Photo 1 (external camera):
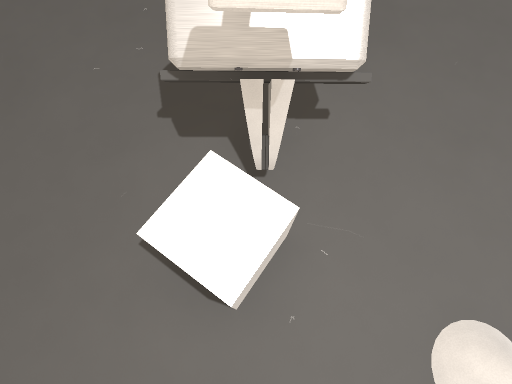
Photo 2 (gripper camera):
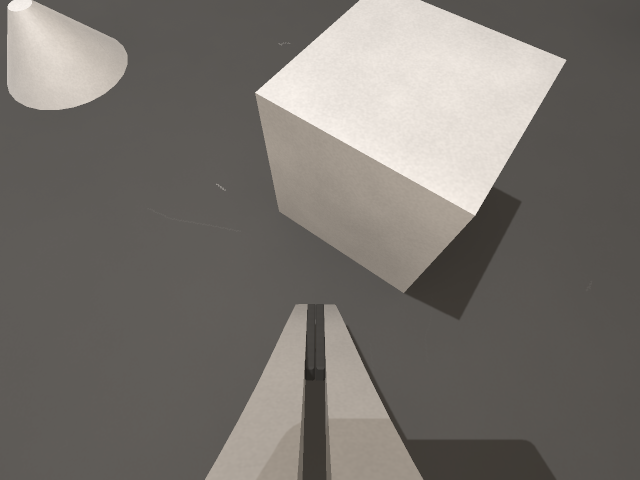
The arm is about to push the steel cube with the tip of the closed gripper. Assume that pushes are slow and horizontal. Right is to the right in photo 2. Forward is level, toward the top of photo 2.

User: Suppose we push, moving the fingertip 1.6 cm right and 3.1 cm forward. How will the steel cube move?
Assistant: It slides along with almost no turn.

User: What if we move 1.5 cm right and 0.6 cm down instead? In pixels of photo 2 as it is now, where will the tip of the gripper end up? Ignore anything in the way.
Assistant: (364, 313)

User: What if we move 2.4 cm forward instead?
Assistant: (316, 237)
